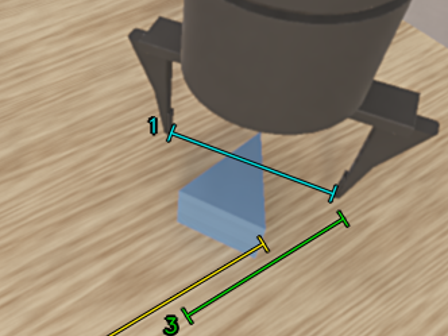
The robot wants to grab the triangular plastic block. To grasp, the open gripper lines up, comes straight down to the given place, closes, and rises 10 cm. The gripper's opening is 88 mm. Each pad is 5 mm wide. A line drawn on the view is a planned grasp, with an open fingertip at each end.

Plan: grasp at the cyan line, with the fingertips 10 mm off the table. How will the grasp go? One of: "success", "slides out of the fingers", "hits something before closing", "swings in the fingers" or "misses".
success
